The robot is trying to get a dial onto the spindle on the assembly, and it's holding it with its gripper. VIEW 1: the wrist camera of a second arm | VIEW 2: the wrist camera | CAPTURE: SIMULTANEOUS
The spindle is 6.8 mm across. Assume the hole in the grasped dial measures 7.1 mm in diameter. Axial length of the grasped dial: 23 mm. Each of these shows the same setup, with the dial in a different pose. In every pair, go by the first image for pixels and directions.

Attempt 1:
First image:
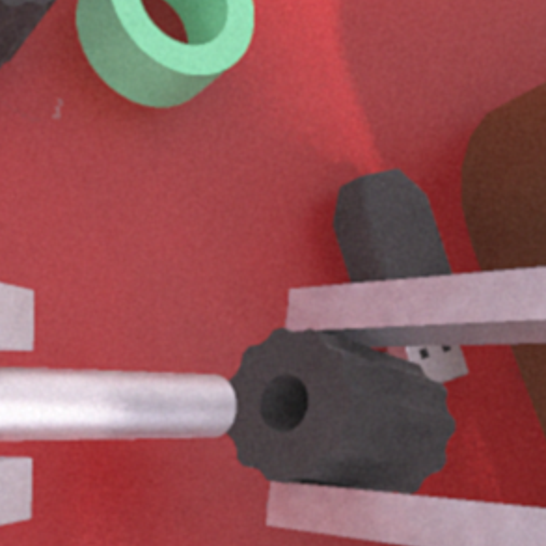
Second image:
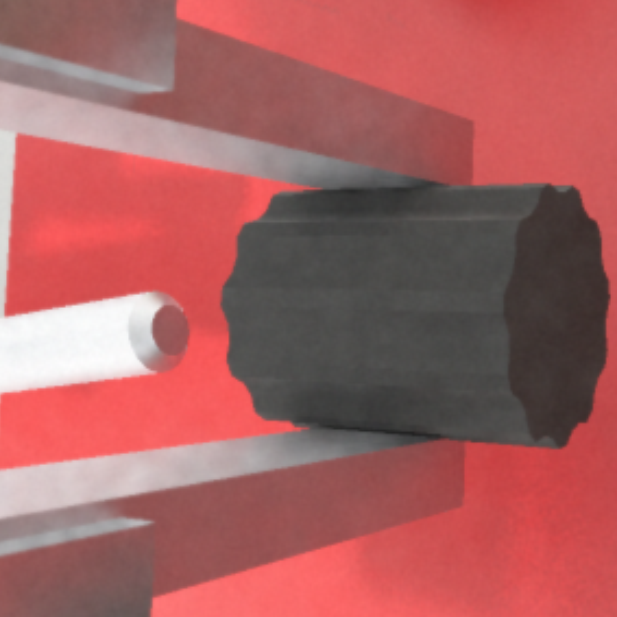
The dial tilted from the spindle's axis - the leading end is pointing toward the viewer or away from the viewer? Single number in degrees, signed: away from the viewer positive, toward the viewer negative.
-3
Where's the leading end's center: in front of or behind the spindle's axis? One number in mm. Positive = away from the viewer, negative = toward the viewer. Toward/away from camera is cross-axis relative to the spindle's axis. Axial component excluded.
1.6
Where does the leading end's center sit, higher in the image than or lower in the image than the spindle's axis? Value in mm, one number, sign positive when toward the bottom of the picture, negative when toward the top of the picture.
-0.4
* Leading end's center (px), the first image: x=283, y=403
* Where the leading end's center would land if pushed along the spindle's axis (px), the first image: x=210, y=402

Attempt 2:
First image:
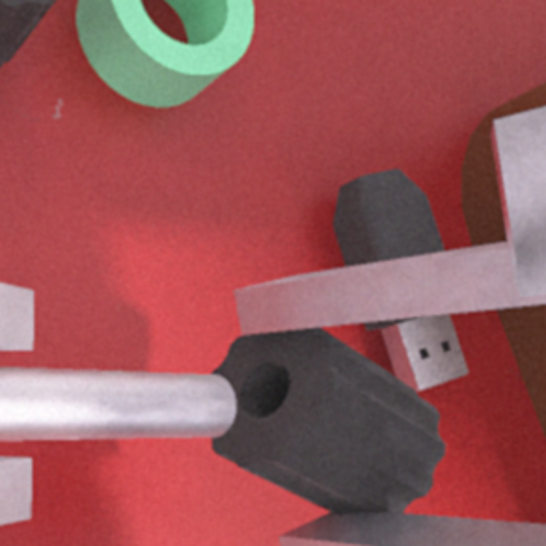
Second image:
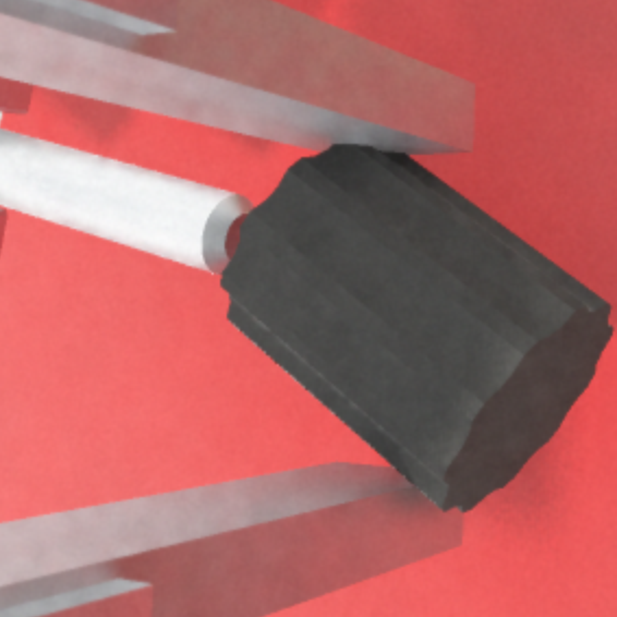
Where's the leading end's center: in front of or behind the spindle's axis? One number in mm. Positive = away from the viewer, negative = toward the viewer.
-0.1
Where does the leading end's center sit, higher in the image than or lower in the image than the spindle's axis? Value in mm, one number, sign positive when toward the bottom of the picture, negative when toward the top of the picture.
-1.9
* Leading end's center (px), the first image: x=264, y=389
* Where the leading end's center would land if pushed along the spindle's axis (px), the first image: x=221, y=388

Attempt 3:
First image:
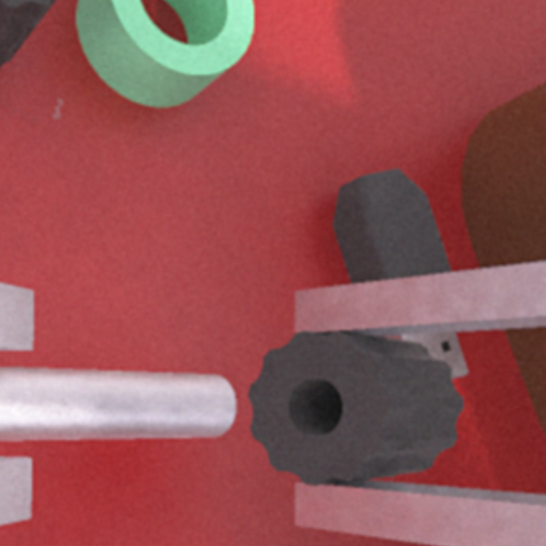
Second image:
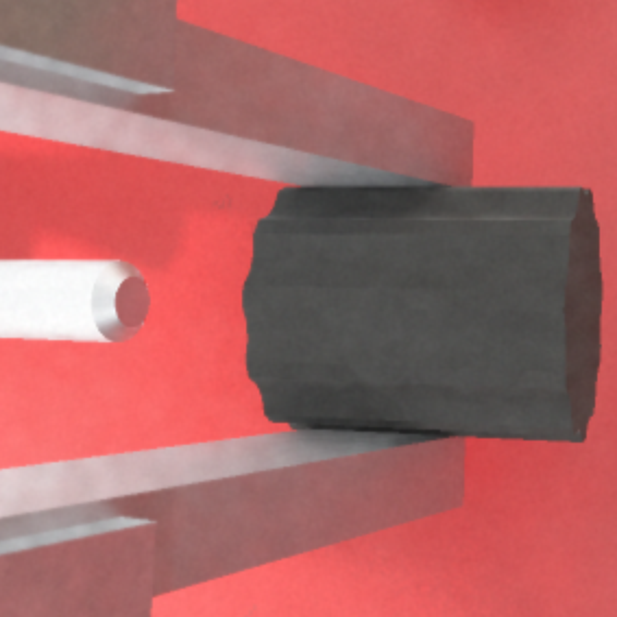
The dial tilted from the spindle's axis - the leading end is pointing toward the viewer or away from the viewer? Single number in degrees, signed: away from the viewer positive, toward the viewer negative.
-11
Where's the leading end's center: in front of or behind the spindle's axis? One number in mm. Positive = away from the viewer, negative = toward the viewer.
-0.1
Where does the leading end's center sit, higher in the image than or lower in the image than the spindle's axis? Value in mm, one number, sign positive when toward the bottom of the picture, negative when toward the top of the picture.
0.0
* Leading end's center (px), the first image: x=315, y=407
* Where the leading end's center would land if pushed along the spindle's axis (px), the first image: x=221, y=406

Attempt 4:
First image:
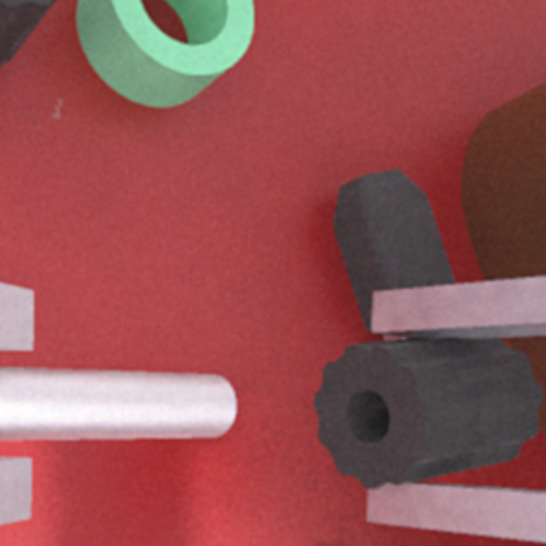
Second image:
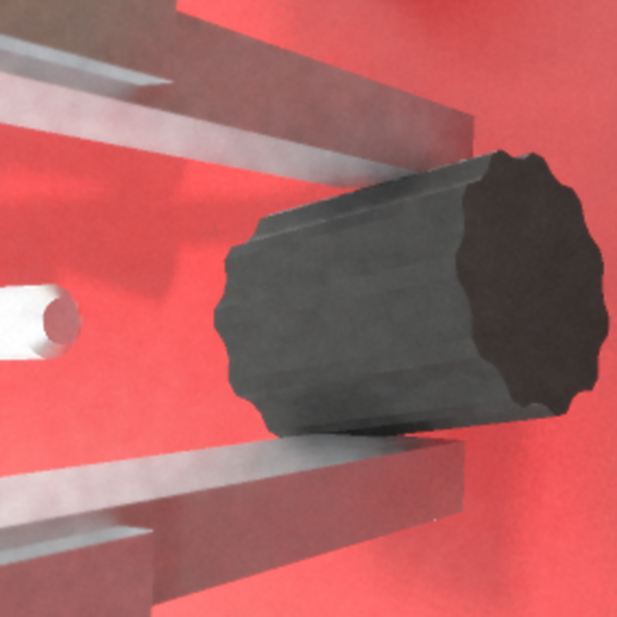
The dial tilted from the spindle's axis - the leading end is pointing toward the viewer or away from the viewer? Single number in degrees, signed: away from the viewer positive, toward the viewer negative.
6
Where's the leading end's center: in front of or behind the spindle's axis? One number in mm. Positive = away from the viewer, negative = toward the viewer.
0.8
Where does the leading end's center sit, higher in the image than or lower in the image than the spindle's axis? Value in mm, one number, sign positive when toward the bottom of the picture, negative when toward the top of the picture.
1.2
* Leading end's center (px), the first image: x=367, y=416
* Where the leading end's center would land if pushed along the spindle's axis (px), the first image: x=215, y=416

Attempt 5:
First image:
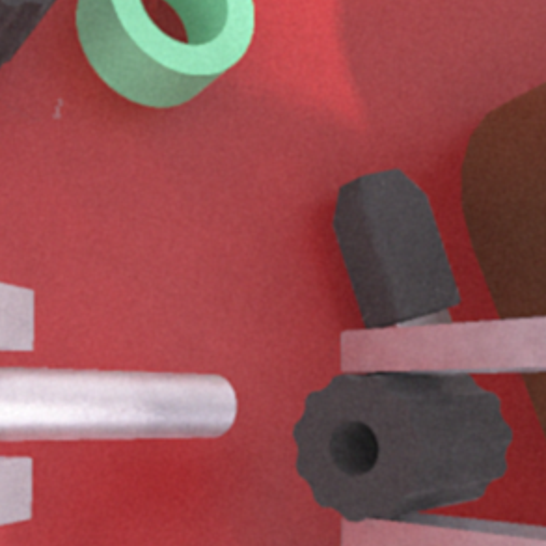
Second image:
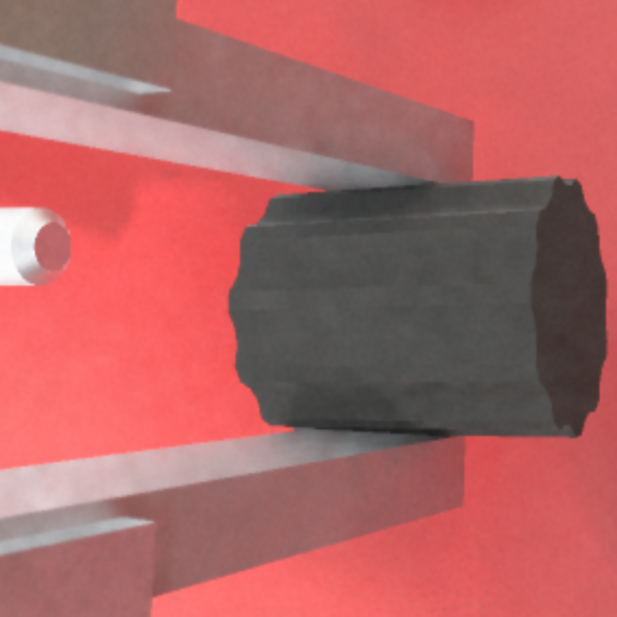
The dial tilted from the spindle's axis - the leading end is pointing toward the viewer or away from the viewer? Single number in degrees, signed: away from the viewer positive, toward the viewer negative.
-3
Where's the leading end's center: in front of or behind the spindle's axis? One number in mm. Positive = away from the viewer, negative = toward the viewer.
1.0
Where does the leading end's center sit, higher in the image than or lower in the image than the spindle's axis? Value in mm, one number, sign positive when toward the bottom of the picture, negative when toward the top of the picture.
5.0
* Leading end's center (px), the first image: x=353, y=447
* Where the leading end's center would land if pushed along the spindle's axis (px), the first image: x=215, y=451

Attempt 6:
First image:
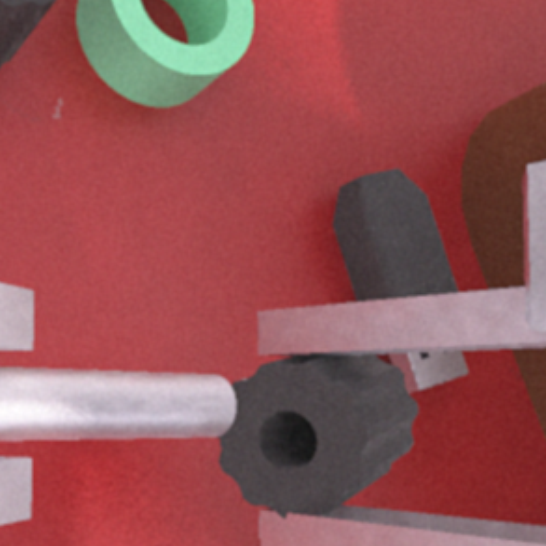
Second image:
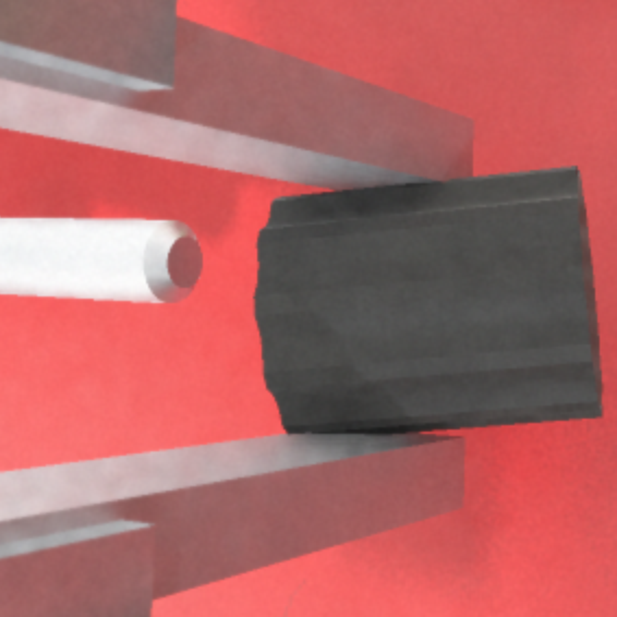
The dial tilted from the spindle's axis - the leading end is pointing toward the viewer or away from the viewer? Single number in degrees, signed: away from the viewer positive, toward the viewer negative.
-19
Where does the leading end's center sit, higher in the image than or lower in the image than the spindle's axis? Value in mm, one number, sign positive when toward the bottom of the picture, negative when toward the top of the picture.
3.9
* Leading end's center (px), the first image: x=287, y=440
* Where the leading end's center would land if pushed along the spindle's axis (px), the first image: x=220, y=441
